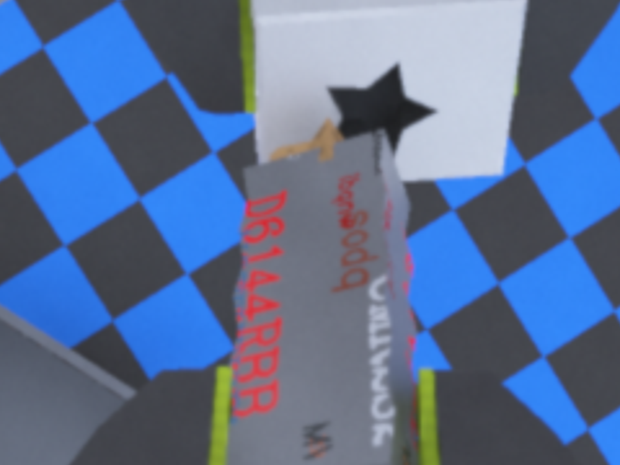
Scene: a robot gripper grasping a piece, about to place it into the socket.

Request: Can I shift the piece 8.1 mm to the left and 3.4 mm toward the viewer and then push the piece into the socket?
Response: No. That move goes the wrong way. Swing the piece's back end 6 degrees to the right, pivoting on its tip. Roll it 18 degrees clockwise, as seen from its back end. Move the piece 8.1 mm to the right and 3.4 mm toward the viewer. Then slide it straight in.
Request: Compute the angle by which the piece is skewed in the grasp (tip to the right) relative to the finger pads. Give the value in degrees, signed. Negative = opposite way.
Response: 0
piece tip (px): (327, 159)
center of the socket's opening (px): (376, 115)
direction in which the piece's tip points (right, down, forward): [0.04, -0.78, 0.62]
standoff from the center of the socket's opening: 3.4 mm
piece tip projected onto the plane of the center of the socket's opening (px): (325, 145)
